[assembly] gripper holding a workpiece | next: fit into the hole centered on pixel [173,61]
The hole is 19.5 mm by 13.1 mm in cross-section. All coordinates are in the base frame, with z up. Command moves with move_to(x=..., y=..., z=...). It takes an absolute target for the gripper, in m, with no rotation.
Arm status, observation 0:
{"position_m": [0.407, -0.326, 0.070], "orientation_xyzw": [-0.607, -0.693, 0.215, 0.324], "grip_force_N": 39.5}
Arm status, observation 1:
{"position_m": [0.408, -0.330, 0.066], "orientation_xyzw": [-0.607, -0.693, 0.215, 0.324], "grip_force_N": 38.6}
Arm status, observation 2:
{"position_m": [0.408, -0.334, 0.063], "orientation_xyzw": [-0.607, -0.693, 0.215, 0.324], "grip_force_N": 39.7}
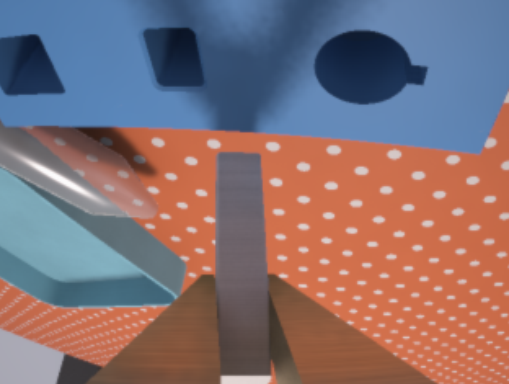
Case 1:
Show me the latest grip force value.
39.7 N
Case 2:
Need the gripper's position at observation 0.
[0.407, -0.326, 0.070]
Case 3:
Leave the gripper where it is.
move_to(x=0.408, y=-0.334, z=0.063)
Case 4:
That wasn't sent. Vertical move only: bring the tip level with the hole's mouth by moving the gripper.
move_to(x=0.408, y=-0.334, z=0.051)
